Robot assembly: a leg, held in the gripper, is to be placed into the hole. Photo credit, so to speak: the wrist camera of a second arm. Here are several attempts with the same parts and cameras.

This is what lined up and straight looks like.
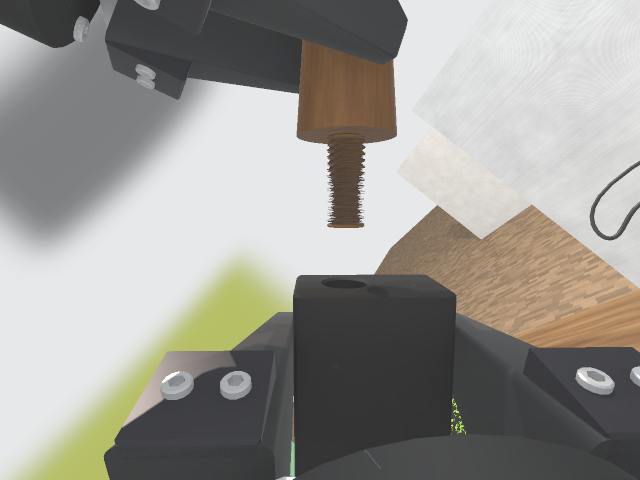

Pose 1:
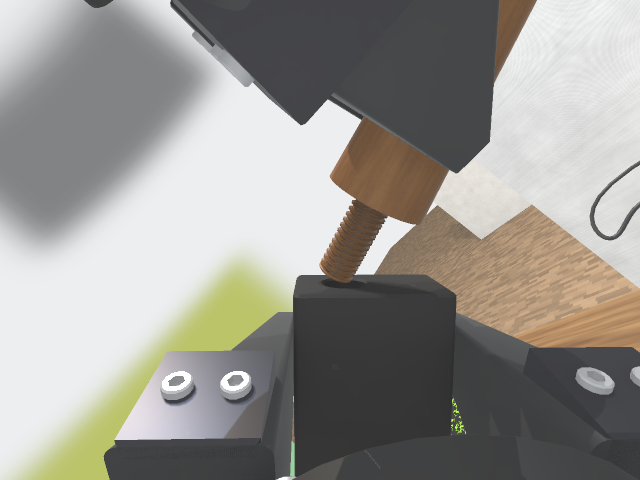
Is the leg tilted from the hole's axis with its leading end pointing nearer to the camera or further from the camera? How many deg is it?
further, 15 degrees

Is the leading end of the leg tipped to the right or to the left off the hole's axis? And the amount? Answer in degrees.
left, 26 degrees

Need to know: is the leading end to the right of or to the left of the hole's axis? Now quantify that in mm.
left, 2.7 mm

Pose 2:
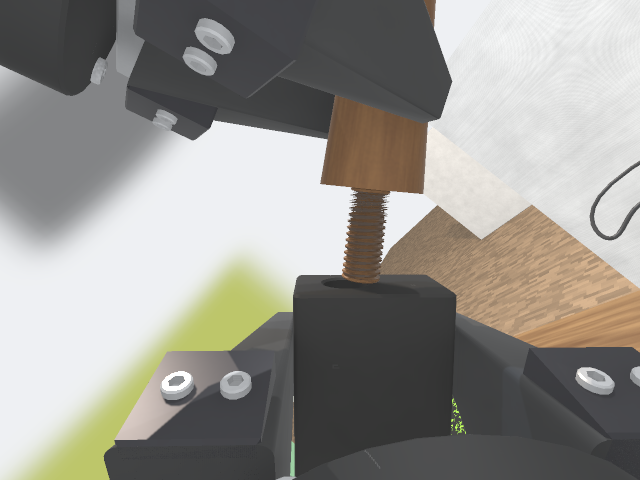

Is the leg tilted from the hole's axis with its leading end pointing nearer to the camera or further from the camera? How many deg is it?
further, 2 degrees

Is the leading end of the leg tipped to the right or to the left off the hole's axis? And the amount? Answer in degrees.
left, 6 degrees

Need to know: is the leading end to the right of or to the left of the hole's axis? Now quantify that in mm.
right, 3.9 mm

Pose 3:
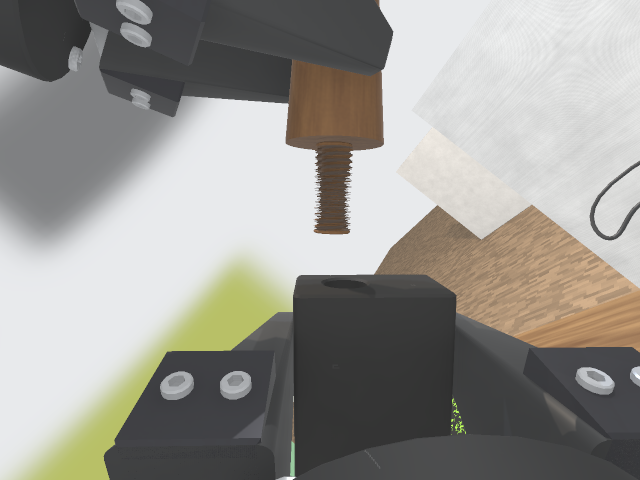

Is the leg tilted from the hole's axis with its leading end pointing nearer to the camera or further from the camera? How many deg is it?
0 degrees

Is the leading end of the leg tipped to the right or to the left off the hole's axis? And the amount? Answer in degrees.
left, 1 degree

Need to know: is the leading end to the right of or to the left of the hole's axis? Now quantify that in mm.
left, 3.6 mm

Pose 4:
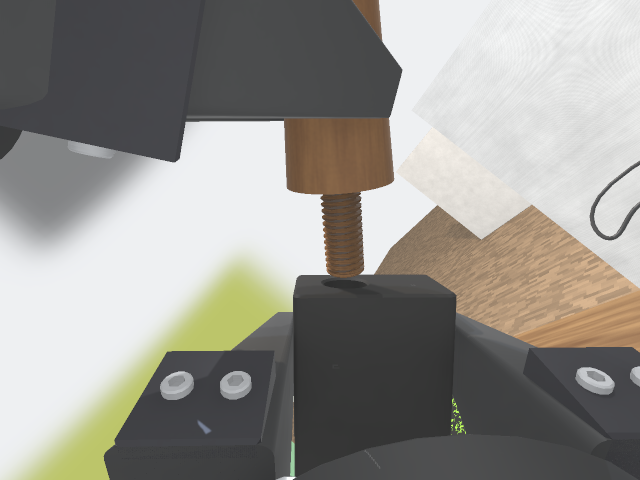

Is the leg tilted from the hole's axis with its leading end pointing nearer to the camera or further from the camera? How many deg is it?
further, 14 degrees

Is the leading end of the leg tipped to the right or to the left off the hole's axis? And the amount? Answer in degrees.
right, 4 degrees

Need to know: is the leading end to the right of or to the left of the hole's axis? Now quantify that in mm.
0.0 mm

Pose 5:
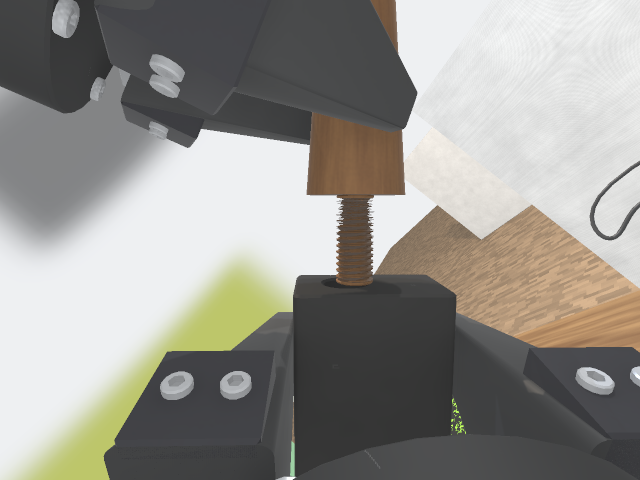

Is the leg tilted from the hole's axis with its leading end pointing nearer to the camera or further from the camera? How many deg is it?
0 degrees

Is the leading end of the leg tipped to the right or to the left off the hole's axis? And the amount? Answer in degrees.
0 degrees

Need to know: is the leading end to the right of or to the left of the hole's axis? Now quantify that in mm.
right, 2.4 mm
